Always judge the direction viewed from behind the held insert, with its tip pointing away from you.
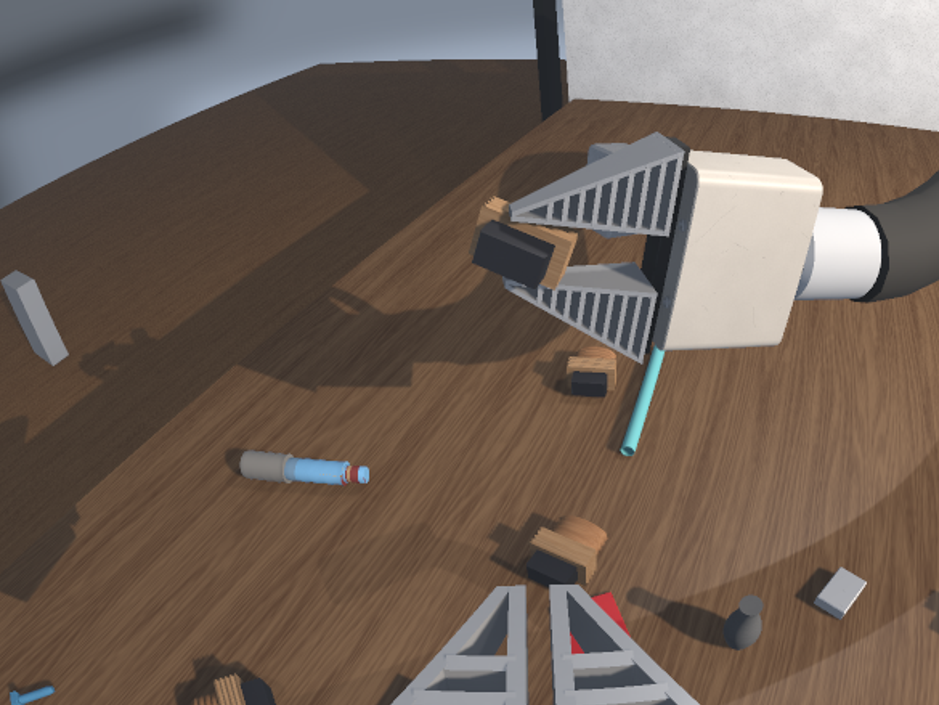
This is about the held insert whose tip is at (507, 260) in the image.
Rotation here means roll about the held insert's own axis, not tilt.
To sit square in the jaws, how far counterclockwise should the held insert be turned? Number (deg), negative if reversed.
-11
